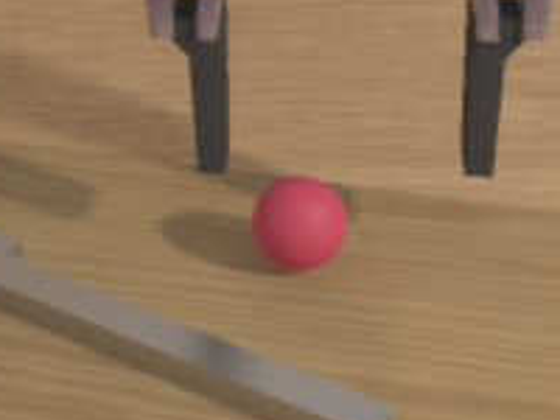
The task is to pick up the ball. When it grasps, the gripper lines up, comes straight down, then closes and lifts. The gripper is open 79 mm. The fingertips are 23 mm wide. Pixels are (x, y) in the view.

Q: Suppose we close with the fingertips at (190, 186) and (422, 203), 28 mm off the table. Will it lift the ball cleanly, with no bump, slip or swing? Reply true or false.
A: false
